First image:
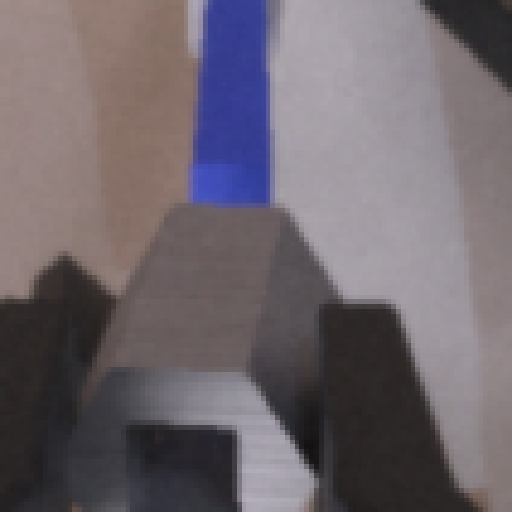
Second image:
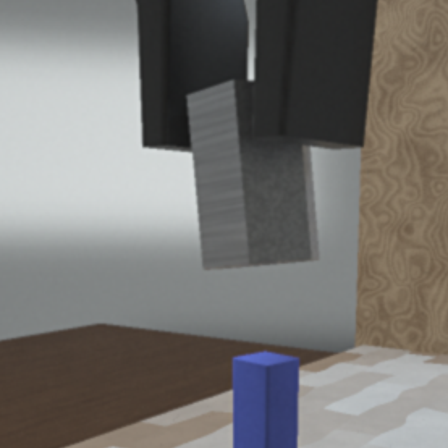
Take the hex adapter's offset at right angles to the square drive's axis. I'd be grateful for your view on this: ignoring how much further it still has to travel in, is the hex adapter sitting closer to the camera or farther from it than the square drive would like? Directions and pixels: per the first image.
farther

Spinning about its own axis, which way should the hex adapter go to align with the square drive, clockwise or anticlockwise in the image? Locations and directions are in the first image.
It should go clockwise.

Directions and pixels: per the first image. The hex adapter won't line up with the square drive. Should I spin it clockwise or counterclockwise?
Spin it 2° clockwise.

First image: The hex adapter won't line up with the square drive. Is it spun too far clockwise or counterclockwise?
It's spun 2° too far counterclockwise.

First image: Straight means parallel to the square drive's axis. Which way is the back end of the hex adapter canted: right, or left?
It's canted left.

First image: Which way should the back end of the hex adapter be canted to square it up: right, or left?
It should be canted right.
